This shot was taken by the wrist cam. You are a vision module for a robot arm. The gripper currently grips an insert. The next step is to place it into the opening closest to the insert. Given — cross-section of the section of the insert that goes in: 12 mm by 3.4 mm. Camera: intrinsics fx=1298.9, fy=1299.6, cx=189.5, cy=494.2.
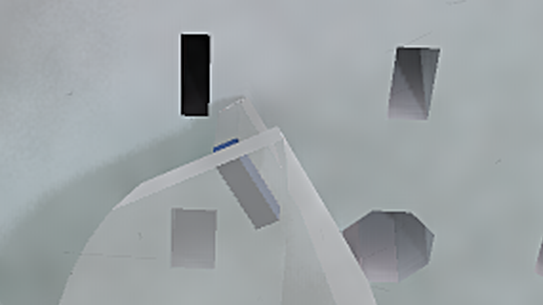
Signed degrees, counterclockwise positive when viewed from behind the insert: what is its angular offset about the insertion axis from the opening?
+30
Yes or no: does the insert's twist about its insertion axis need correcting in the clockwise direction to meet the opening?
Yes
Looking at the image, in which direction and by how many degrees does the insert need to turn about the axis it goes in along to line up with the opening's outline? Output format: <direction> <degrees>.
clockwise 30
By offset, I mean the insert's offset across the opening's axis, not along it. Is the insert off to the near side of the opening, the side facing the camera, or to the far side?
far
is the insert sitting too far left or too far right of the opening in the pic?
too far right
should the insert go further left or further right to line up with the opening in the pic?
further left
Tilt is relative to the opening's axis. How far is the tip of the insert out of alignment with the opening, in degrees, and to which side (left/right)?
2 degrees, right
